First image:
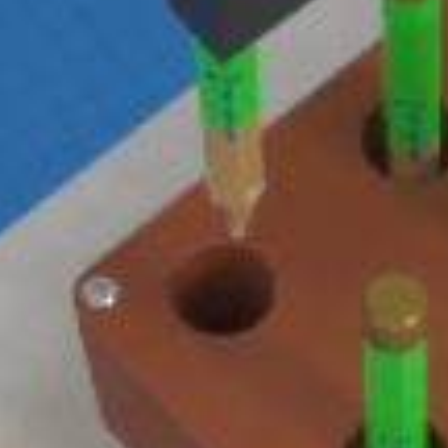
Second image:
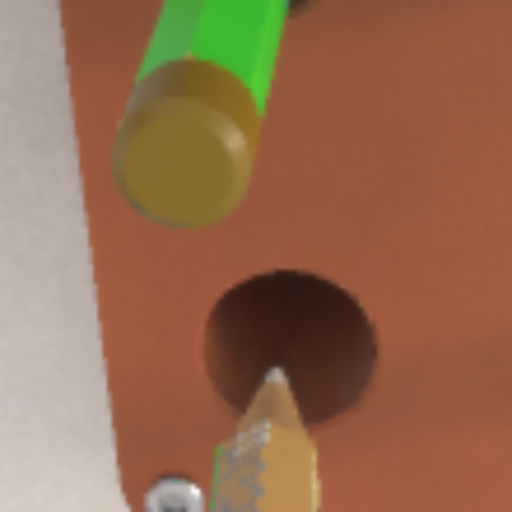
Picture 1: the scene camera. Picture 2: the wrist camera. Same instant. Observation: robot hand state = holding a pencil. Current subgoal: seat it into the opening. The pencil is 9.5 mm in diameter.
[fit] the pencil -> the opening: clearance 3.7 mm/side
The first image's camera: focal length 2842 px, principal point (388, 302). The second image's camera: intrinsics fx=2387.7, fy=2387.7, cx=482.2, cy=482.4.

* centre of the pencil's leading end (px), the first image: (238, 236)
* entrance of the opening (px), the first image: (222, 288)
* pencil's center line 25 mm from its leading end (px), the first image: (233, 164)
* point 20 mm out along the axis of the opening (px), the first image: (215, 230)
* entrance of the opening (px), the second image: (288, 353)
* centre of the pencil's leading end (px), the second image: (276, 372)
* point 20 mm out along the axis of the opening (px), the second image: (272, 450)
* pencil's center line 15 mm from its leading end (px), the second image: (269, 449)
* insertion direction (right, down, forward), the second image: [0.00, -0.49, 0.87]
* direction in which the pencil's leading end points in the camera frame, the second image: [-0.04, -0.49, 0.87]
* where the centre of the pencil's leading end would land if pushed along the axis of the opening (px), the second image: (286, 313)
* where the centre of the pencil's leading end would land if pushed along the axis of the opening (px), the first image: (243, 272)
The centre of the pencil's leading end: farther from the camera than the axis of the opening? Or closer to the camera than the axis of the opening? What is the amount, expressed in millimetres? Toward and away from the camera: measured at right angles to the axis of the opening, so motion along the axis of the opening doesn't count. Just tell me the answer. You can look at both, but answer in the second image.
4.2 mm closer
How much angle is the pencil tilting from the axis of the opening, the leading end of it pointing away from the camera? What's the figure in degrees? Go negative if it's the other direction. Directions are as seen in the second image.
0.5
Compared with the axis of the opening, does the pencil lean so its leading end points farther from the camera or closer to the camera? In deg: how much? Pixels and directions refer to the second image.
0.5 degrees farther
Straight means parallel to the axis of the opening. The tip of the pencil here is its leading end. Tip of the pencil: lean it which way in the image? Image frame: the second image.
Right
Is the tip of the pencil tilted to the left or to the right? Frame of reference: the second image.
The tip is tilted to the left.
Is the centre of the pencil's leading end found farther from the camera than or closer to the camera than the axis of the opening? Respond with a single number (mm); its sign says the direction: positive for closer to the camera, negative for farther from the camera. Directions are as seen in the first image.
-2.3
